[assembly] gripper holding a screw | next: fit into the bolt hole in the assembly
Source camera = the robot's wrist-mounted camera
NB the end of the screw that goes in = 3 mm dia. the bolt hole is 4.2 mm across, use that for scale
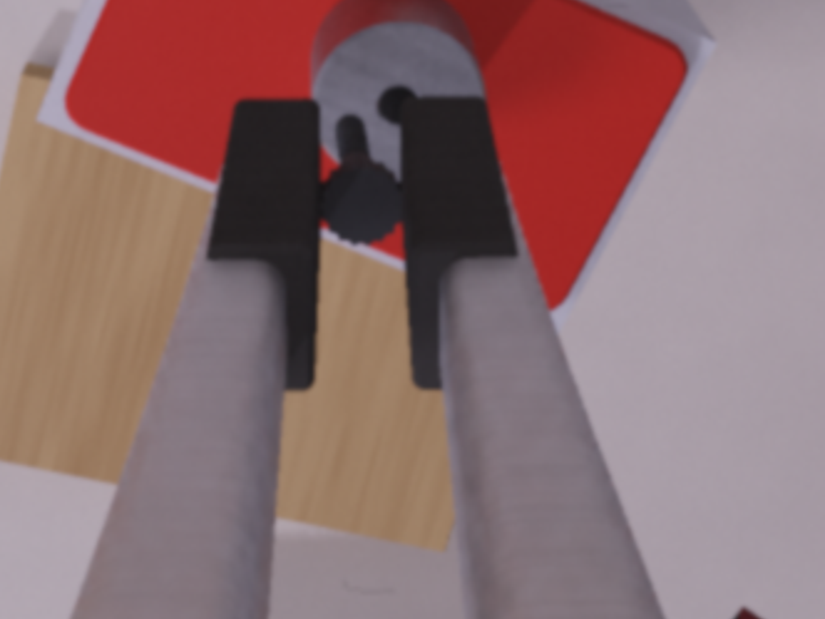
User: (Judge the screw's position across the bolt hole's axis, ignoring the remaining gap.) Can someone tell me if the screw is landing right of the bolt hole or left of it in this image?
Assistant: It's landing left of it.
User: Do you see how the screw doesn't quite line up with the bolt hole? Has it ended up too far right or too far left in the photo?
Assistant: It's ended up too far left.
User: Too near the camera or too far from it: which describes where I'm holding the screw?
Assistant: Too near the camera.
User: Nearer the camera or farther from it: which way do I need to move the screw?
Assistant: Farther from it.
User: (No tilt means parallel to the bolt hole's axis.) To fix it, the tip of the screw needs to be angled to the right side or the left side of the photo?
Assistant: It needs to be angled to the right side.
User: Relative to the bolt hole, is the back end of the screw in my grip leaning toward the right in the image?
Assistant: Yes
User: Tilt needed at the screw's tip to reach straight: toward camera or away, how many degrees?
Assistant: Toward, 2.7°
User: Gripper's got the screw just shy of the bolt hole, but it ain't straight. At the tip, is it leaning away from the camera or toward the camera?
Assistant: Away
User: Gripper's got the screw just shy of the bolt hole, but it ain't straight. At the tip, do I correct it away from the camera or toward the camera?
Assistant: Toward
